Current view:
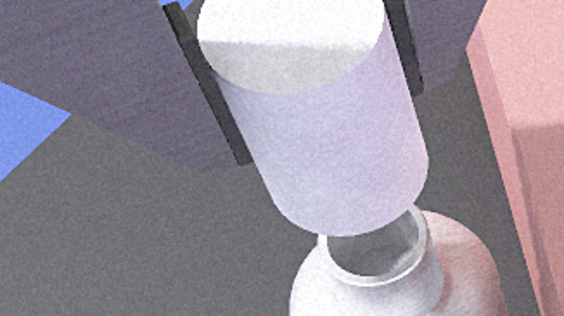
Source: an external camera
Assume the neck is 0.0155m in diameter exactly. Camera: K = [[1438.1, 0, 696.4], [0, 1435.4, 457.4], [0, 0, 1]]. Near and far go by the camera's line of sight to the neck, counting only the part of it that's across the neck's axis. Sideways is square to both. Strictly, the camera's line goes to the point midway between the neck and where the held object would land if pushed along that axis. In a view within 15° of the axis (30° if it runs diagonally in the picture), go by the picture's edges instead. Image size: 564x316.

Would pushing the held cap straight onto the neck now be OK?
Yes. It's lined up and straight, so guide it straight on.
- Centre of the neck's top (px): (372, 237)
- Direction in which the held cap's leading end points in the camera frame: [0.01, 0.41, 0.91]
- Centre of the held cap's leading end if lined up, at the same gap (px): (347, 170)
